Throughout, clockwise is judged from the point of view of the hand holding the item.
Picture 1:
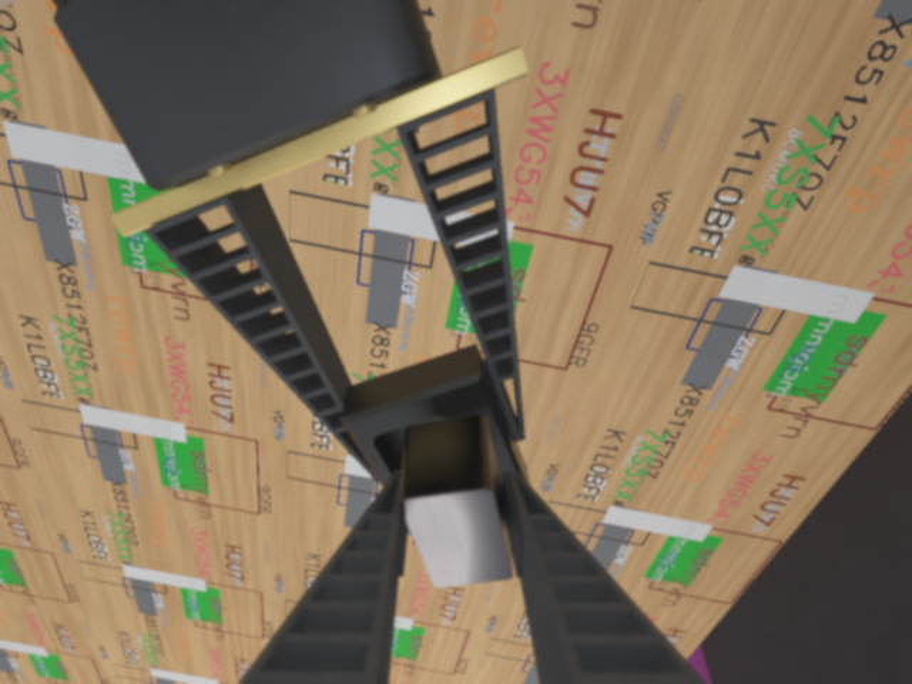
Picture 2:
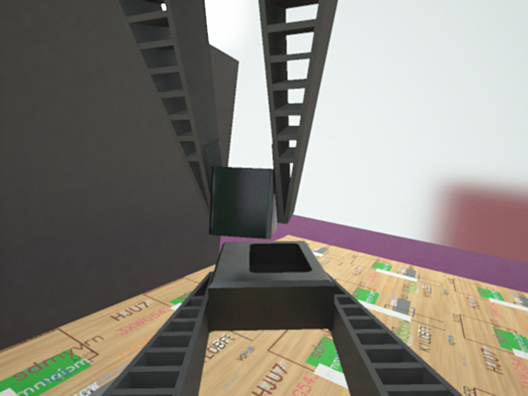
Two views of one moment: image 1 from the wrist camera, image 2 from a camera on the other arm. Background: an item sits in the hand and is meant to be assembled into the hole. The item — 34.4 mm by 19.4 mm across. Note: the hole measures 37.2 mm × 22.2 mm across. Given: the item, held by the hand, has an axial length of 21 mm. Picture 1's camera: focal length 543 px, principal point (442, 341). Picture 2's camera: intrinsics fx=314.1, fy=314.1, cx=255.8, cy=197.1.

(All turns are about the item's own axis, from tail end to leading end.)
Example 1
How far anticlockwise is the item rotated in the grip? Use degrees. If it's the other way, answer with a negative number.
13
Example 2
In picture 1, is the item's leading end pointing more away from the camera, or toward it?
Away
